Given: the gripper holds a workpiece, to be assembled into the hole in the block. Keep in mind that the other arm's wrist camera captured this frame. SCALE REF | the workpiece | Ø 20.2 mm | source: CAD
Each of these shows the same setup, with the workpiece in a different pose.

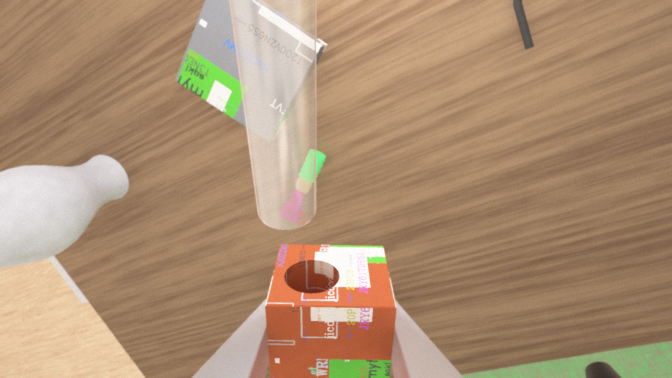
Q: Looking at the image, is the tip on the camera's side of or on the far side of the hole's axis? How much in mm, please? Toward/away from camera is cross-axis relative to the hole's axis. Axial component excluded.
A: far side, 1.1 mm

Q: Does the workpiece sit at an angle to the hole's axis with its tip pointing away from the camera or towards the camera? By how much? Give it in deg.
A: away, 16°
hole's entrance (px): [312, 275]
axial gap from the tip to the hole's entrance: 27.1 mm

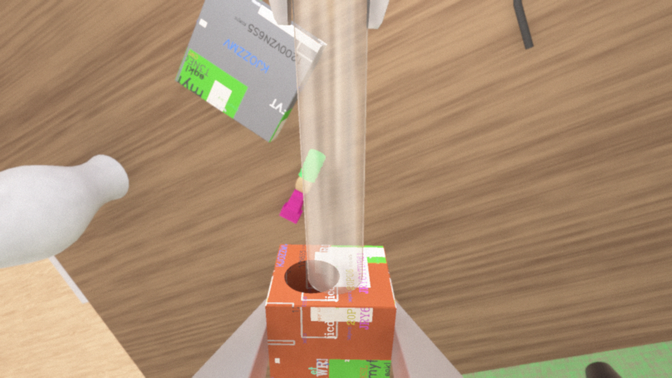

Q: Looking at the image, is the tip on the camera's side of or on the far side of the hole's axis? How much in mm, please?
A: camera's side, 2.2 mm

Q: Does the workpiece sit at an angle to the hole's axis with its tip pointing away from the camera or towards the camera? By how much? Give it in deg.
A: away, 2°
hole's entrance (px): [312, 275]
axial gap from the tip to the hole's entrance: 0.6 mm

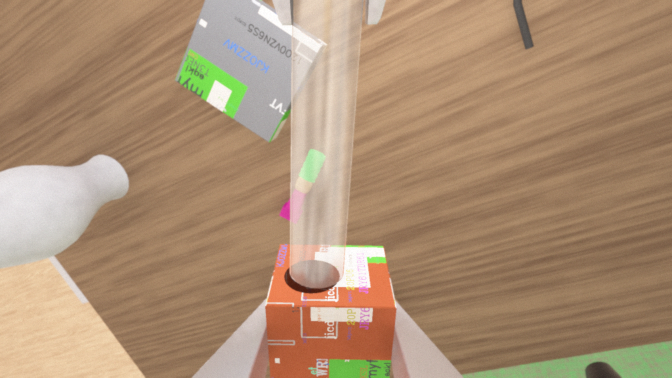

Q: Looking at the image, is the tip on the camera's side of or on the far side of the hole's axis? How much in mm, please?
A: camera's side, 0.2 mm

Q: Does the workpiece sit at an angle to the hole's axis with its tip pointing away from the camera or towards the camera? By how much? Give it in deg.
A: towards, 2°
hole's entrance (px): [312, 275]
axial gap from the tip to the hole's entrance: 1.0 mm

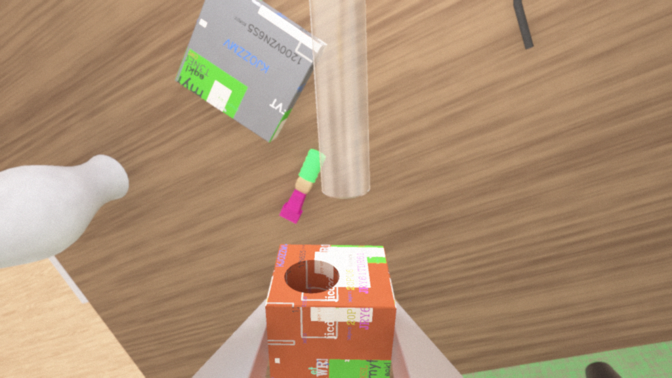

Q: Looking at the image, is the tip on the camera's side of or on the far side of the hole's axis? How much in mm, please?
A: far side, 29.3 mm

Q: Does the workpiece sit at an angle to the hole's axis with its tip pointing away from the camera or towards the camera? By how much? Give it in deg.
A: towards, 5°
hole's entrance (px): [312, 275]
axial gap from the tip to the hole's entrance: 21.8 mm

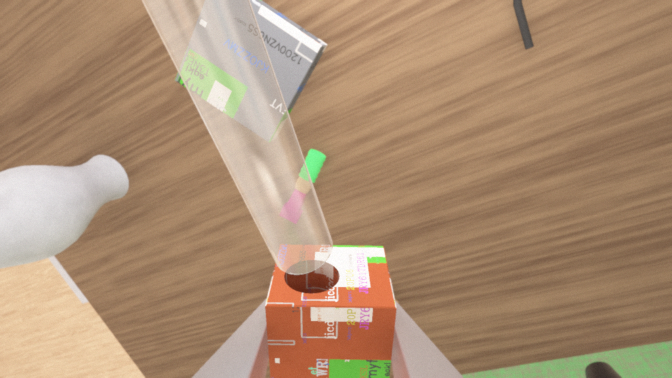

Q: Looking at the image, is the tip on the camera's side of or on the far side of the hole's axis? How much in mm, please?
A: camera's side, 8.9 mm

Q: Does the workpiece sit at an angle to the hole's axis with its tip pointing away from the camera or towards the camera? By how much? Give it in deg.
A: away, 15°
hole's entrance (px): [312, 275]
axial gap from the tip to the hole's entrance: 16.4 mm

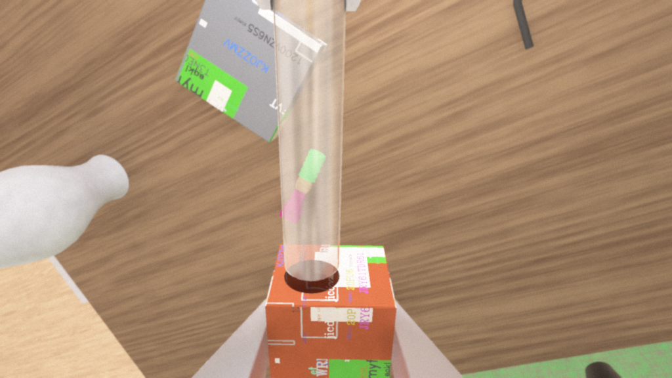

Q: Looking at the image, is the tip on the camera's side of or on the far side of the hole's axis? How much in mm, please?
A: 0.0 mm

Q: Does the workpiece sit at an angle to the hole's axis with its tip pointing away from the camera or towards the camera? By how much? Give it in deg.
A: 0°
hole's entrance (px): [312, 275]
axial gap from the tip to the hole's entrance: 4.4 mm

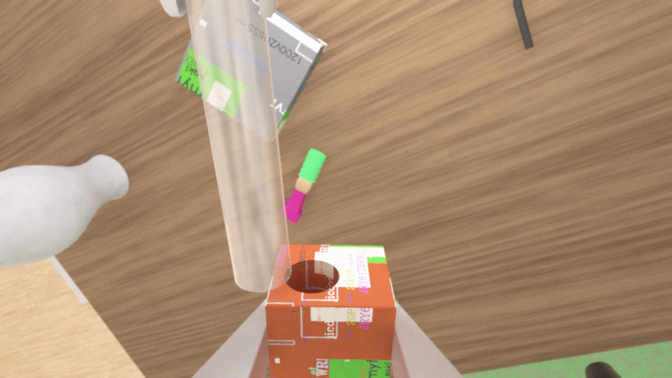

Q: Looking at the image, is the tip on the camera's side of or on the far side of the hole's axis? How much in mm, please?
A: camera's side, 2.9 mm

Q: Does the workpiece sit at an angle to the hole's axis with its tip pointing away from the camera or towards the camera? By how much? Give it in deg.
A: towards, 1°
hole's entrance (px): [312, 275]
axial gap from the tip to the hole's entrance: 3.4 mm

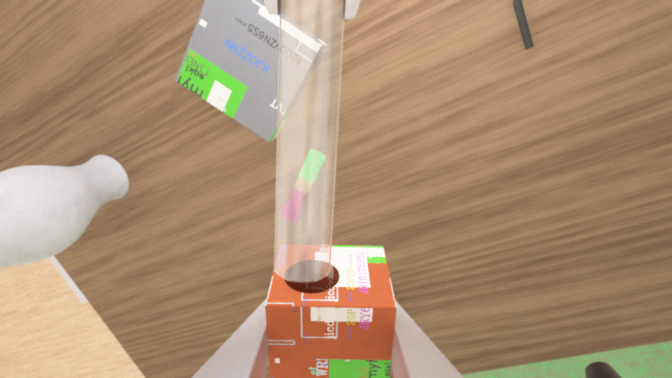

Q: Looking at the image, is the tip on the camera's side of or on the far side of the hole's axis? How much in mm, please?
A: camera's side, 3.6 mm

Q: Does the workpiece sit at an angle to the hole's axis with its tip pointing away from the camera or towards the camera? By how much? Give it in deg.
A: towards, 12°
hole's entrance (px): [312, 275]
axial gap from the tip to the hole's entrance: 4.6 mm
